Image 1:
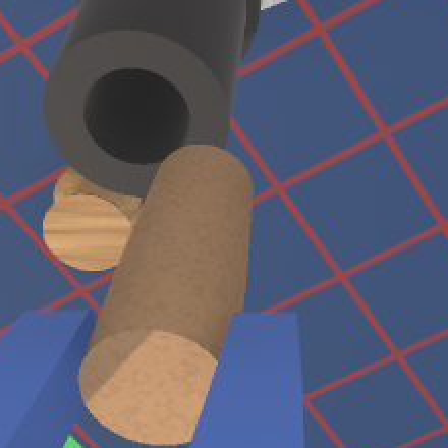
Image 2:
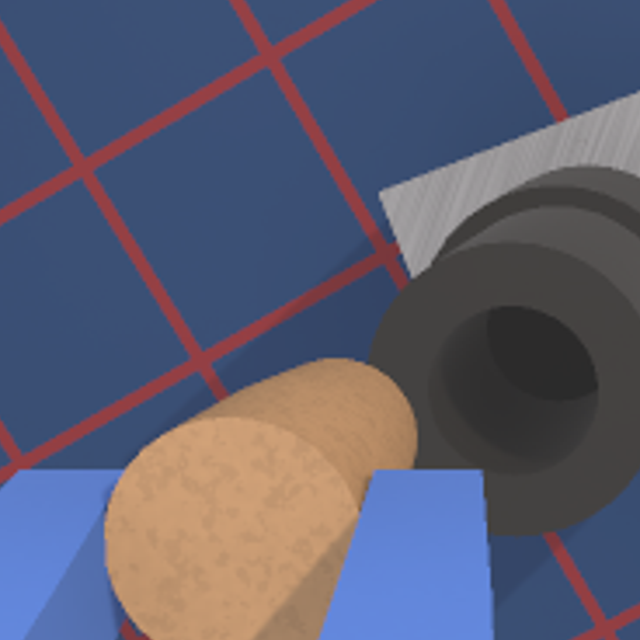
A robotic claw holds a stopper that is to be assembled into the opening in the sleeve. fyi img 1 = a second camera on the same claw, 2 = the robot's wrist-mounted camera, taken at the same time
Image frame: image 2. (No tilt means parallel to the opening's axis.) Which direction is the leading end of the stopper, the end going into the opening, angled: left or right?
left
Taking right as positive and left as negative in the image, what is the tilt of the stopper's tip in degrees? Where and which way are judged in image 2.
-3°
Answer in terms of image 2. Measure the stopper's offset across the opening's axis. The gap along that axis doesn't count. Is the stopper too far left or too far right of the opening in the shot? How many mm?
Left, 10.5 mm
